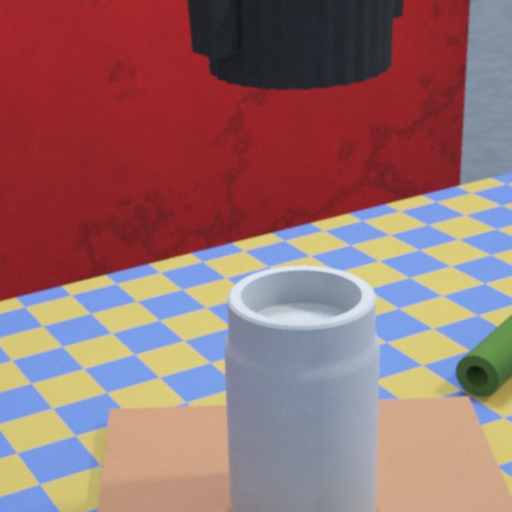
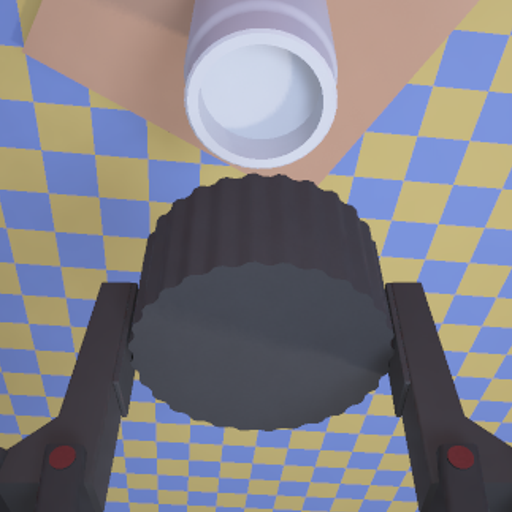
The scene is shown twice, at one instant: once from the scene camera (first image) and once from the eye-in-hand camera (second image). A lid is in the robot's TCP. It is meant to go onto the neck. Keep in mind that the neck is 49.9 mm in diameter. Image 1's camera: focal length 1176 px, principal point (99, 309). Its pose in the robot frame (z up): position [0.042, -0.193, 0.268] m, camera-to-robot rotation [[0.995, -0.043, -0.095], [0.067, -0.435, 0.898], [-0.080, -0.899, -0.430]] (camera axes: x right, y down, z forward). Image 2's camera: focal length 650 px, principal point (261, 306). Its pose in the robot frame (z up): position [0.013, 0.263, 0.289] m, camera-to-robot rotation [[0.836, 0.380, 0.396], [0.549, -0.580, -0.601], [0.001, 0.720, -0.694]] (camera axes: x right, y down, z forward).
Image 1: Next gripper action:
It's lined up and straight, so slide it straight on.
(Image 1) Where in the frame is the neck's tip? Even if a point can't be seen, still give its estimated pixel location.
(300, 294)
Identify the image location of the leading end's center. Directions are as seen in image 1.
(299, 65)
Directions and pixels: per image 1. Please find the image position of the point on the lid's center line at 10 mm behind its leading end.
(299, 33)
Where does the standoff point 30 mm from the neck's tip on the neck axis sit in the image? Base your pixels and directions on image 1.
(300, 212)
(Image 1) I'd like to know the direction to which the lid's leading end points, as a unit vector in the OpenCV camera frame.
[0.07, 0.90, 0.43]
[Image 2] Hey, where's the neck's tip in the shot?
(260, 105)
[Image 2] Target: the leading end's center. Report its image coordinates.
(260, 269)
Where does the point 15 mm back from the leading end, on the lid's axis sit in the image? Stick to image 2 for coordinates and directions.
(261, 315)
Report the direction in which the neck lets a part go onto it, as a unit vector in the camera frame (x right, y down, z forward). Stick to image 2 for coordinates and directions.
[0.00, -0.72, 0.69]
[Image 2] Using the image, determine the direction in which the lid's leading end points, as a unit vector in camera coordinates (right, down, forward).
[-0.01, -0.72, 0.69]
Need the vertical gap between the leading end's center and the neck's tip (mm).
78.8
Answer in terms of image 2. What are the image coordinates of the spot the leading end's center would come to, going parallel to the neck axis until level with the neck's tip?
(260, 105)
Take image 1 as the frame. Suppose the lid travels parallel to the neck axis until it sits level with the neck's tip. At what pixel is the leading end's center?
(300, 294)
